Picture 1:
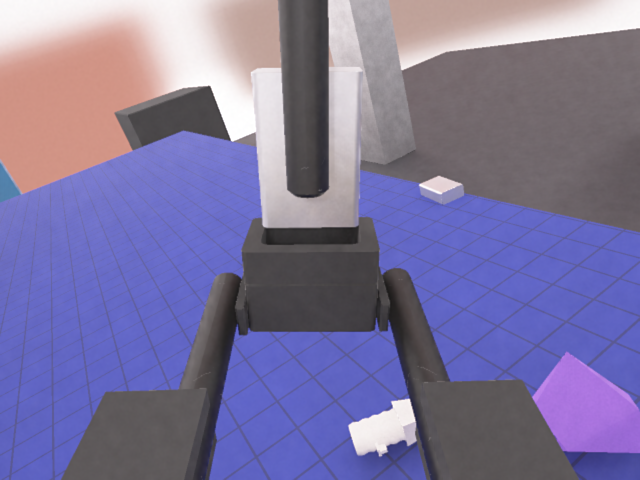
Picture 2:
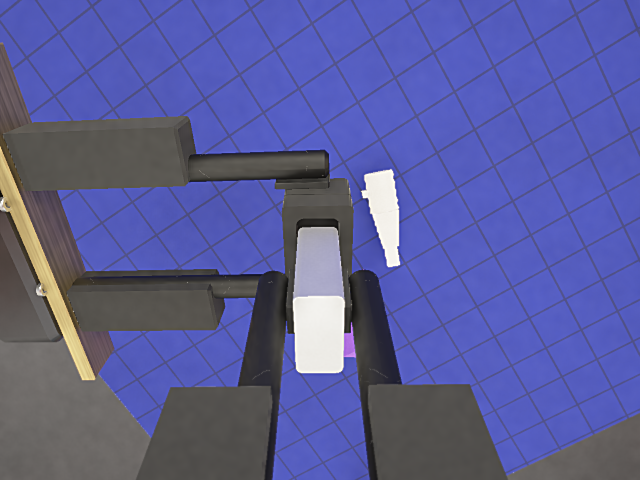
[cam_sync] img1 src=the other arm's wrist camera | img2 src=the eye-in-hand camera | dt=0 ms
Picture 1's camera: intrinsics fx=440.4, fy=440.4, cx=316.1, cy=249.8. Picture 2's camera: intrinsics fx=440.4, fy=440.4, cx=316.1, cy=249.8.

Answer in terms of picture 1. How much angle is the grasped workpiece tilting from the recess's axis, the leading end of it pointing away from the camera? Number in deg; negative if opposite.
0
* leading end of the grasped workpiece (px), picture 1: [310, 218]
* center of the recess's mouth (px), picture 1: [311, 233]
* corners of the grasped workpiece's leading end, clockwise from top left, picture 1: [267, 210], [355, 209], [358, 227], [261, 228]
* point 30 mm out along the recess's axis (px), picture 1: [308, 114]
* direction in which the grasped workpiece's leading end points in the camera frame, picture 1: [0.02, 0.89, 0.45]
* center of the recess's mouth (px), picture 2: [318, 254]
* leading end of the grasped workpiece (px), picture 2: [318, 261]
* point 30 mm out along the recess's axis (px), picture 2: [318, 312]
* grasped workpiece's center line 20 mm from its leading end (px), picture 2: [318, 299]
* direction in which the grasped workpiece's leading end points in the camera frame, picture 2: [0.00, -0.49, 0.87]
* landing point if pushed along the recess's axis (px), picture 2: [318, 254]
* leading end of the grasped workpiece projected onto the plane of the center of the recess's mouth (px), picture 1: [311, 233]
